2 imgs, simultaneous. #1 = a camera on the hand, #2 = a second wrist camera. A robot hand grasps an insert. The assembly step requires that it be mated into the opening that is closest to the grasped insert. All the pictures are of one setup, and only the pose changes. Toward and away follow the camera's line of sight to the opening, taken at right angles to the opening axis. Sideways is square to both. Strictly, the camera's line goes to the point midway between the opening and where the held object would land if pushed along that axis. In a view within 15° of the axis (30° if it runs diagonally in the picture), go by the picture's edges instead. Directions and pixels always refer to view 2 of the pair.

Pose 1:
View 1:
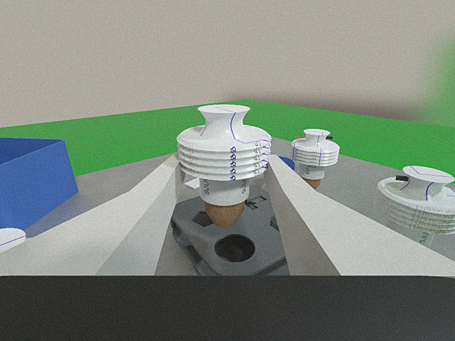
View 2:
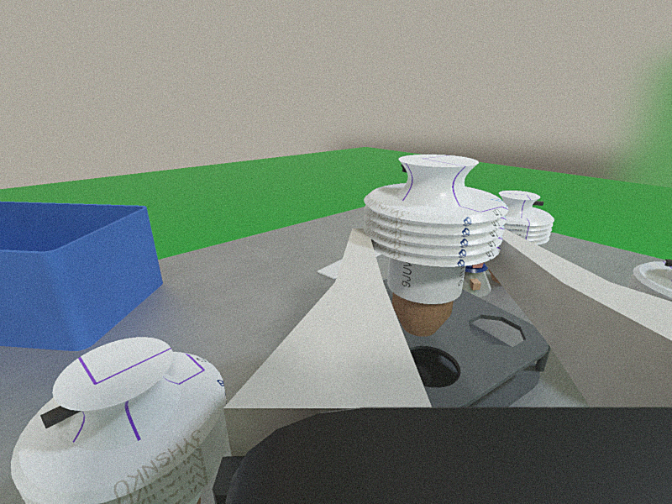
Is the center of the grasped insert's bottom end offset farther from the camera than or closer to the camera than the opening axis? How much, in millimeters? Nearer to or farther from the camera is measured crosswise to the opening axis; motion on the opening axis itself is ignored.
Closer, 3.5 mm
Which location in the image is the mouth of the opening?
(428, 365)
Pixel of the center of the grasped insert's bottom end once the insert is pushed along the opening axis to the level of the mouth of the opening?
(414, 366)

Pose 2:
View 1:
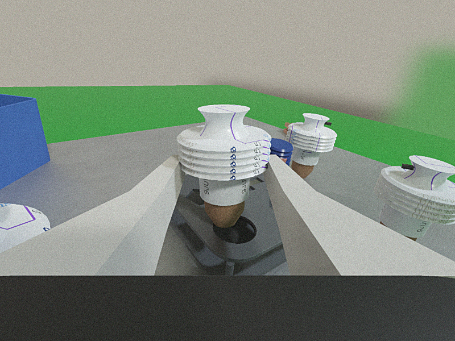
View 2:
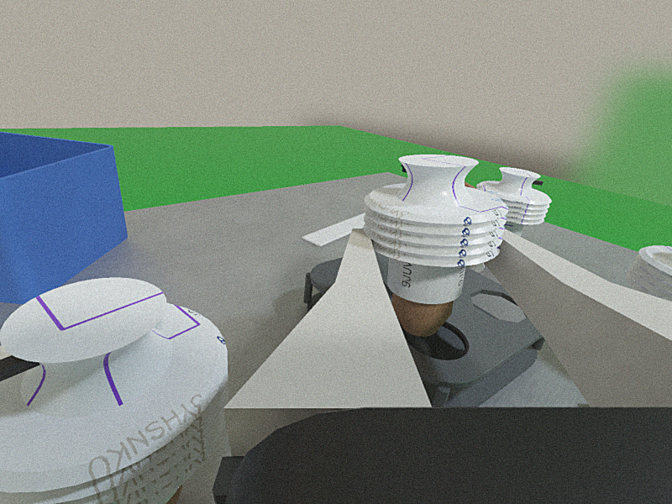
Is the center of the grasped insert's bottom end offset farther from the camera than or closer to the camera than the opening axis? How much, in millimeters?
Farther, 0.9 mm
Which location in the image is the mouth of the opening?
(435, 336)
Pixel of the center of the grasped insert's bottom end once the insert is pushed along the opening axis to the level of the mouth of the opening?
(418, 330)
